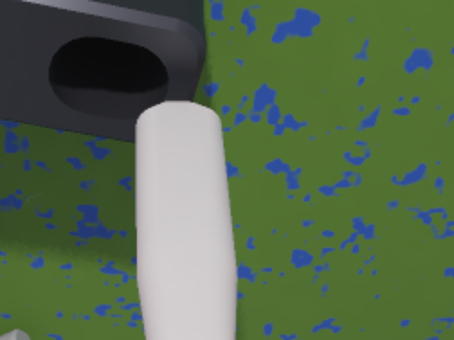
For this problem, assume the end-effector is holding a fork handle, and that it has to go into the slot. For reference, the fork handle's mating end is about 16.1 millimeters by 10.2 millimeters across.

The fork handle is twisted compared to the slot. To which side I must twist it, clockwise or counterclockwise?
Clockwise
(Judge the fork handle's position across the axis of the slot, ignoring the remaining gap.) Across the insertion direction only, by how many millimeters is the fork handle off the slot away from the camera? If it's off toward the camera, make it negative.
+3.2 mm
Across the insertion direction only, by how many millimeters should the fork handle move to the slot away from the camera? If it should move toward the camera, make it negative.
-3.2 mm
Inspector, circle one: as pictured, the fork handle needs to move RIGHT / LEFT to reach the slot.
Left
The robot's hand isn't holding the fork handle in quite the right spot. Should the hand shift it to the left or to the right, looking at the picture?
It should shift it to the left.
